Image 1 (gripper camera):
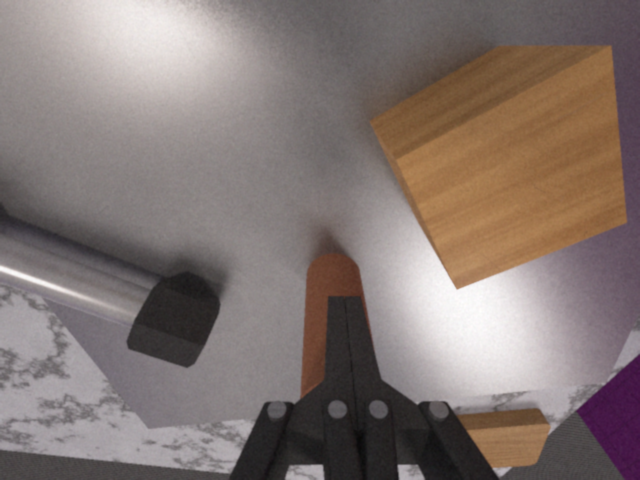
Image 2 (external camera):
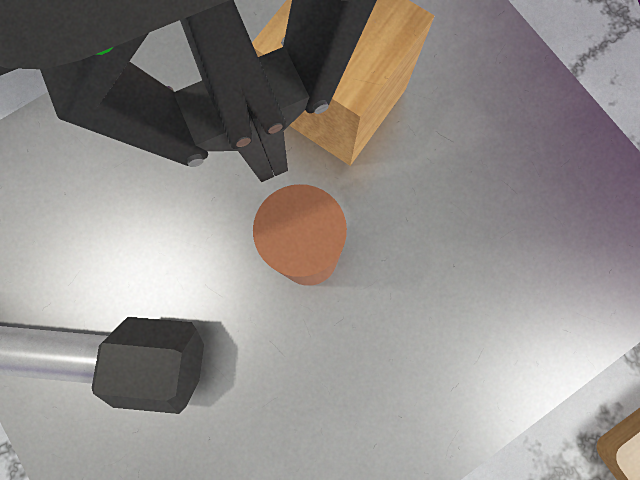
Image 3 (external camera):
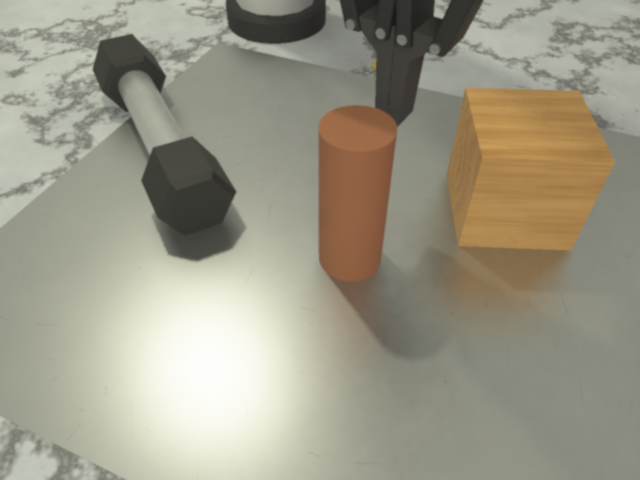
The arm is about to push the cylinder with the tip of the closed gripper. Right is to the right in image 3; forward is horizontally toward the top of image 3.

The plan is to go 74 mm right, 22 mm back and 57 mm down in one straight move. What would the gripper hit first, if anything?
The cube
